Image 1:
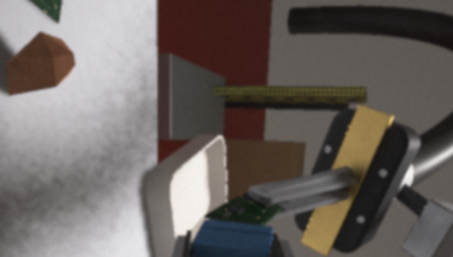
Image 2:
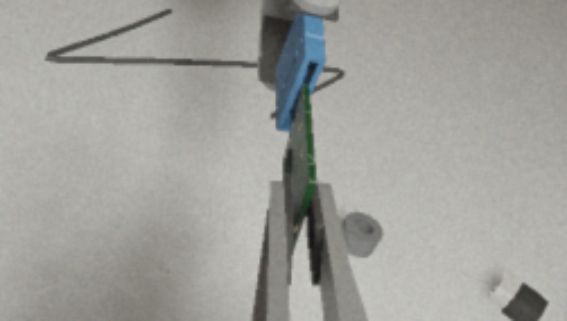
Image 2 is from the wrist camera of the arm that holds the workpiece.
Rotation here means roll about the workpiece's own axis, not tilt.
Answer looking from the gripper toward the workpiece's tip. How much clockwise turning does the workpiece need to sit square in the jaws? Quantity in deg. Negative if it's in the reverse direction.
-11
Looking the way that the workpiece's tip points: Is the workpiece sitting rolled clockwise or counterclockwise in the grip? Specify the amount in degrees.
Clockwise, 11 deg
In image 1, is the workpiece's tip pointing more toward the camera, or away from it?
Toward
